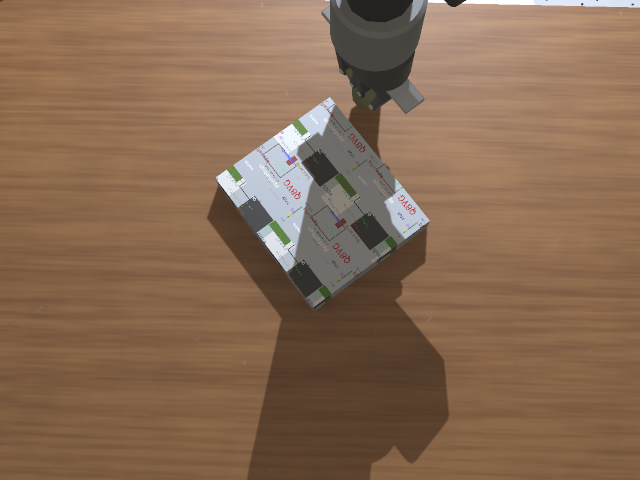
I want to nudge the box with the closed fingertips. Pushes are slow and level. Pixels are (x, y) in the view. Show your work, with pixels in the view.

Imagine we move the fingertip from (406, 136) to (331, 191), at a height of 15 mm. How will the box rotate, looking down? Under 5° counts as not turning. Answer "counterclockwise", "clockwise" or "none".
Center of mass: (321, 202)
Looking along the push, its line passes 2 mm right of the center of mass.
That leaves almost no lever to turn it.
Answer: none
